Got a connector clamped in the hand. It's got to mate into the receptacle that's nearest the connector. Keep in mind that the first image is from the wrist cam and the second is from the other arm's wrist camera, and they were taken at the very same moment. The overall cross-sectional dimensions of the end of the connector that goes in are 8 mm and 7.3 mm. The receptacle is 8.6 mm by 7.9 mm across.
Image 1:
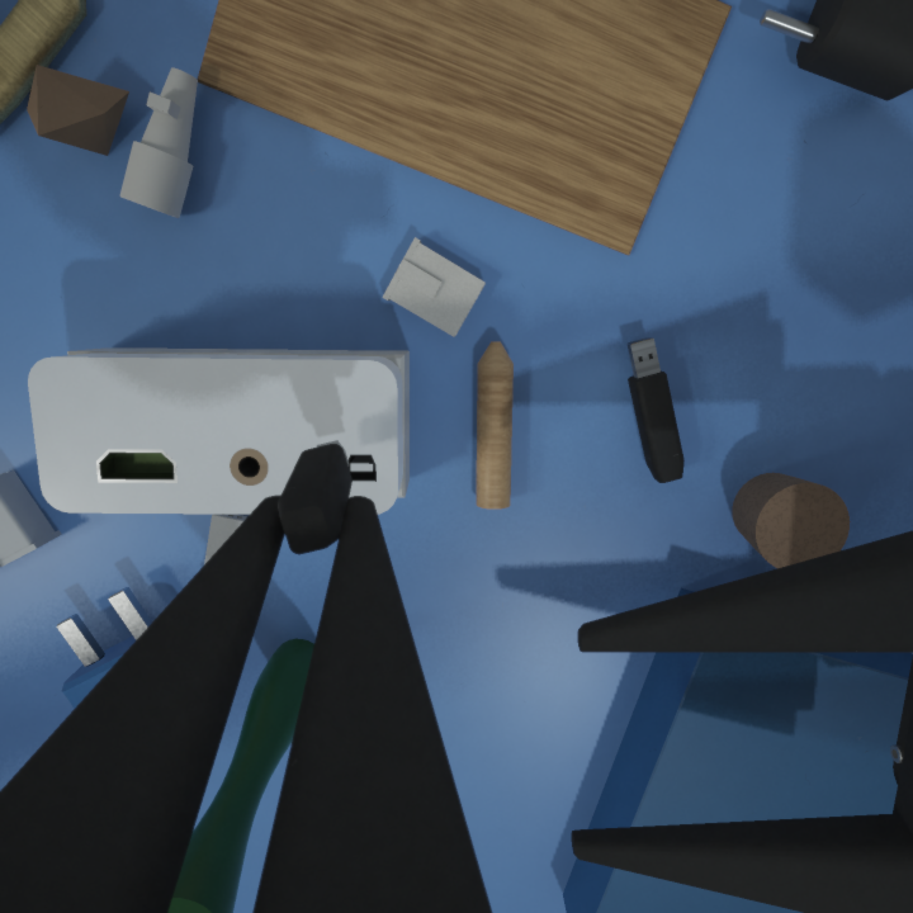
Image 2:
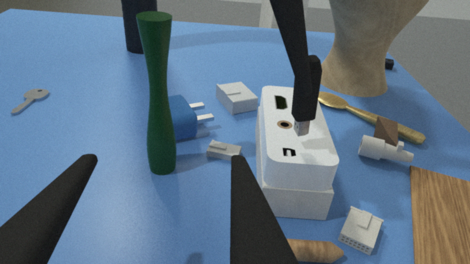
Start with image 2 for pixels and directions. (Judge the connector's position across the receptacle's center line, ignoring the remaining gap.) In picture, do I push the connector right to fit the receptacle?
No

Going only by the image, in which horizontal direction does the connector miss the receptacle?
Rightward

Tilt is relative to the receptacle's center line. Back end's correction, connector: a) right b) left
a

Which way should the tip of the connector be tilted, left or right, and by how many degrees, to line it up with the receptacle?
Left, 5 degrees

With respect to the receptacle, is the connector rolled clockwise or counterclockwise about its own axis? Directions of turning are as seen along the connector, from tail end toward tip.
counterclockwise

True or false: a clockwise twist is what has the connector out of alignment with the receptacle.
False

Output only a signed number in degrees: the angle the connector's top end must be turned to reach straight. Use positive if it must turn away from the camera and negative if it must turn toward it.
6

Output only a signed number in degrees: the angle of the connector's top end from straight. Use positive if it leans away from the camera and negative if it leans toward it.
-6

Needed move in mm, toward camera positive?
8 mm
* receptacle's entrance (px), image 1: (361, 468)
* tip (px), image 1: (331, 455)
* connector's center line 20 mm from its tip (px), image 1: (322, 480)
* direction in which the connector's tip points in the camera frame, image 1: [-0.08, -0.30, 0.95]
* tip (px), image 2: (301, 132)
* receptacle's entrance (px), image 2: (289, 152)
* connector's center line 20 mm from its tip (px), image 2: (304, 105)
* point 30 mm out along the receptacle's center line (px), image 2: (297, 110)
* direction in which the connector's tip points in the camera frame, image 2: [0.02, 0.78, 0.62]
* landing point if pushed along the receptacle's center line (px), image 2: (297, 147)
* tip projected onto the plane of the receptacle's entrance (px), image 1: (338, 446)
